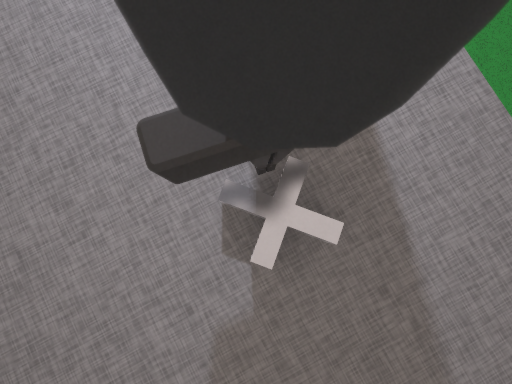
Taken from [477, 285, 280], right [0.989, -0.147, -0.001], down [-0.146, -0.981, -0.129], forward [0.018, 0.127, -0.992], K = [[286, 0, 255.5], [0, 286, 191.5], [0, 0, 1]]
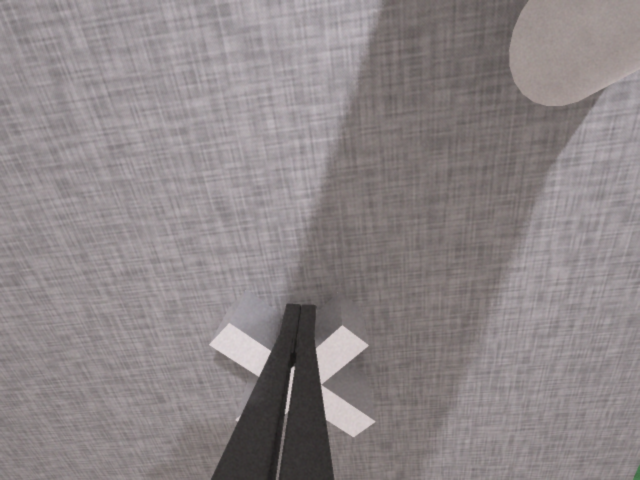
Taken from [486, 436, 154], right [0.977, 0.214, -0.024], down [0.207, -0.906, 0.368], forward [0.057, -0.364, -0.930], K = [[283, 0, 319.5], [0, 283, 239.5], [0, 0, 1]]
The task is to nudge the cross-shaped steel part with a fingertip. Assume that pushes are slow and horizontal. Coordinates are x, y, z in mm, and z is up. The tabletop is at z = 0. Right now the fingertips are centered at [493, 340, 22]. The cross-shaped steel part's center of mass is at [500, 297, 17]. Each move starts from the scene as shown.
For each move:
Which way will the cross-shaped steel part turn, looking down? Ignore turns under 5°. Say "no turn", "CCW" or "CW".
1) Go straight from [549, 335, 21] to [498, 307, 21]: CCW
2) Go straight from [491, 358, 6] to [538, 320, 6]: CW
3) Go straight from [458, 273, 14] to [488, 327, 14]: CW
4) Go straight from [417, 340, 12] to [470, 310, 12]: no turn
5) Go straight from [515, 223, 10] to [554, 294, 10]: CCW
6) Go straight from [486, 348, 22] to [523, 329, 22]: CW
